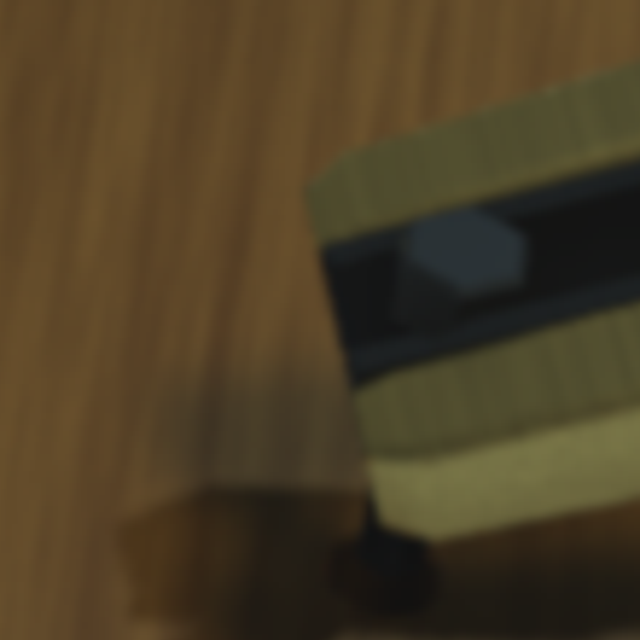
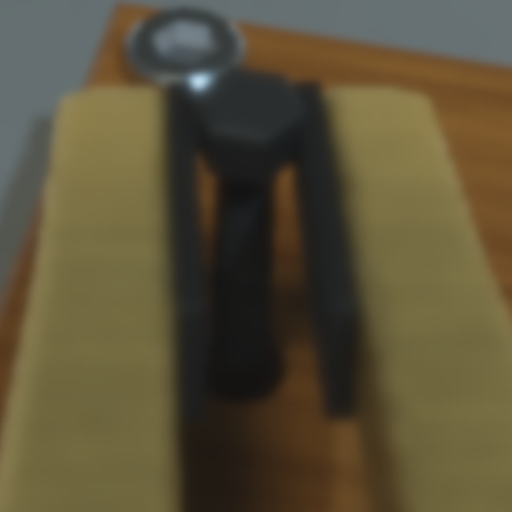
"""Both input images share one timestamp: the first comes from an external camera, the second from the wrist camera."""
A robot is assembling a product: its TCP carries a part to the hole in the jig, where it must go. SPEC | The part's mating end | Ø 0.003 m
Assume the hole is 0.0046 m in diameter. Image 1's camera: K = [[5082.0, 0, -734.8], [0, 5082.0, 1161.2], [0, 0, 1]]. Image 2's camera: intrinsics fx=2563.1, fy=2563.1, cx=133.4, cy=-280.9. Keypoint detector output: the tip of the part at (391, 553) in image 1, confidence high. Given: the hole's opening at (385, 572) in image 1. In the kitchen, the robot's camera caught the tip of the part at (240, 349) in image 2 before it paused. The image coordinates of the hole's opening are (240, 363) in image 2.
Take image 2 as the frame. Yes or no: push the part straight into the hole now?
Yes. It's lined up and straight, so push it straight in.
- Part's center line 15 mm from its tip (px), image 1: (457, 280)
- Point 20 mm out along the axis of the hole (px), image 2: (250, 64)
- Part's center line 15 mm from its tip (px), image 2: (247, 126)
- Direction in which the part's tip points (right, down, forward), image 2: [0.00, 0.83, 0.56]
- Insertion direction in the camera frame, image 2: [0.00, 0.83, 0.56]
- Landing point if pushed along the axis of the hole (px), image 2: (239, 364)
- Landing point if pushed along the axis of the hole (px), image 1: (386, 572)
